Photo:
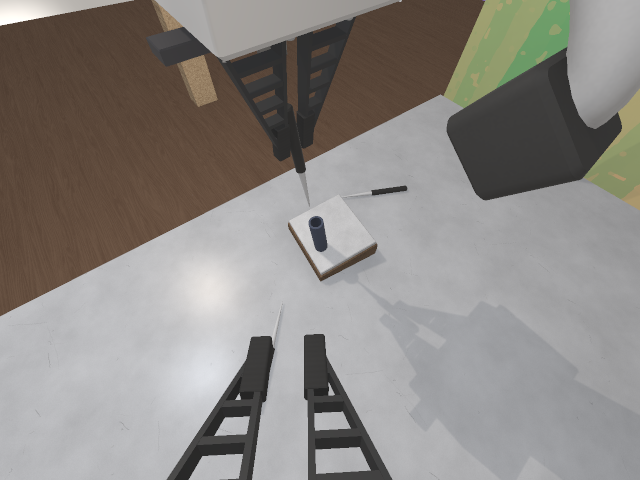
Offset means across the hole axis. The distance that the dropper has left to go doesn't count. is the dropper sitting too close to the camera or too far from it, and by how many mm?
too far from the camera, 6.8 mm

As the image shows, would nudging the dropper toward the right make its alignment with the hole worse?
No

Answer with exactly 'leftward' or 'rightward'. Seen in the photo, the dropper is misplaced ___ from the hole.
leftward

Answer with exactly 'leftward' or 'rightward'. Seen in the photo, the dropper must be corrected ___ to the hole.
rightward
